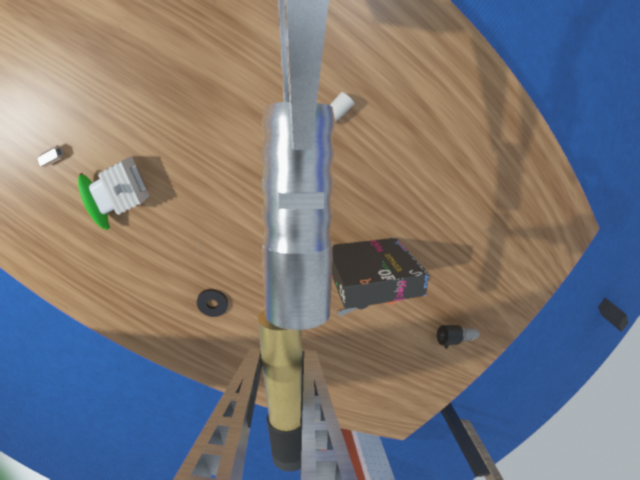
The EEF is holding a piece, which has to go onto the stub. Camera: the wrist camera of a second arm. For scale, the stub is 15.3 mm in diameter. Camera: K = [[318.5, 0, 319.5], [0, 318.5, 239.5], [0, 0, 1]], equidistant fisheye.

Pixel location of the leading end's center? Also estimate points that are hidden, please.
(297, 313)
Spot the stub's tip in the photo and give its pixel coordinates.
(279, 317)
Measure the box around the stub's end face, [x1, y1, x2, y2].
[257, 306, 301, 330]
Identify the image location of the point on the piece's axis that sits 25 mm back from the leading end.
(297, 242)
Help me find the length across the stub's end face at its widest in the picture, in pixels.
44
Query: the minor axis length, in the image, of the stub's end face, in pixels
24
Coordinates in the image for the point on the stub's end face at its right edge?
(301, 317)
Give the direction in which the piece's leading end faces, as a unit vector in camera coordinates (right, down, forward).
[-0.02, 0.96, 0.27]
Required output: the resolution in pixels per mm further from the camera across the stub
1.6
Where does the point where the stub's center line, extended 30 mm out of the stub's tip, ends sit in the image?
(276, 234)
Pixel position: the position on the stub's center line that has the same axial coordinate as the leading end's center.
(279, 312)
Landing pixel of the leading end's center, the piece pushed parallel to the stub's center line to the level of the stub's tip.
(297, 318)
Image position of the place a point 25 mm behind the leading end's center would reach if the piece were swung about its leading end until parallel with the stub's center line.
(296, 244)
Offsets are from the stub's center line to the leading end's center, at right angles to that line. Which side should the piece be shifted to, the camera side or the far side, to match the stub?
The far side, 1.1 mm.
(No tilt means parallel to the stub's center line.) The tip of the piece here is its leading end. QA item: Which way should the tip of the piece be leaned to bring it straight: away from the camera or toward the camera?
The tip should be leaned 4.3° away from the camera.
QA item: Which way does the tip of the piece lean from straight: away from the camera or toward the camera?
The tip leans 4.3° toward the camera.
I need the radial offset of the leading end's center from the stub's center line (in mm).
6.3
